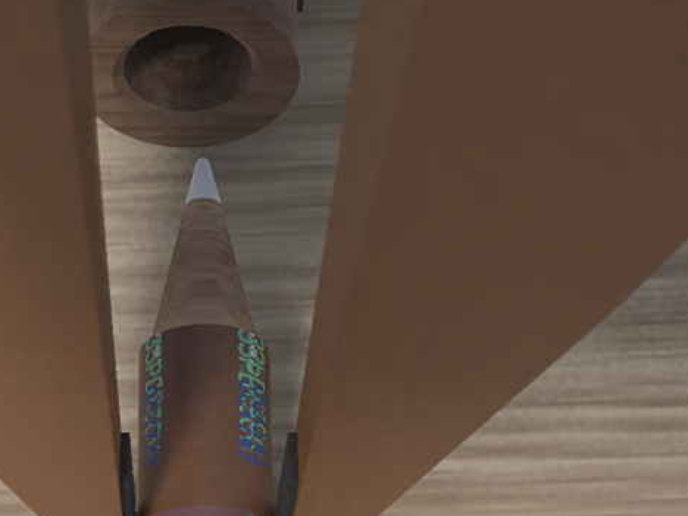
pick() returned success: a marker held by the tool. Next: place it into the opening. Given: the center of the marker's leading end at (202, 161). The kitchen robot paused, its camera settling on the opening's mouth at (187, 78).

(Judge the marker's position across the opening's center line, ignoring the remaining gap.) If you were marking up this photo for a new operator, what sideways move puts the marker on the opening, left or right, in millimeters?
Left, 1.6 mm

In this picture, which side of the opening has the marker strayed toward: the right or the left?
It has strayed toward the right.

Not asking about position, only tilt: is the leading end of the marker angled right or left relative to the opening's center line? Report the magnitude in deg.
0°

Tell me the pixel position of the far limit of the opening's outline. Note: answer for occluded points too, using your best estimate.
(188, 119)

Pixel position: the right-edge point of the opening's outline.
(252, 78)

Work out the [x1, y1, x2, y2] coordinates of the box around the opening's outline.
[123, 33, 252, 119]

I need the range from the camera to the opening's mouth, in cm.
16.5 cm

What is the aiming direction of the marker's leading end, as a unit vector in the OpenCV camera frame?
[0.00, -0.93, 0.37]

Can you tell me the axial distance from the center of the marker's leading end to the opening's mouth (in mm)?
11.6 mm

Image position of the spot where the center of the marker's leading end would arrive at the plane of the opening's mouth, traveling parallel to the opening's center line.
(202, 76)
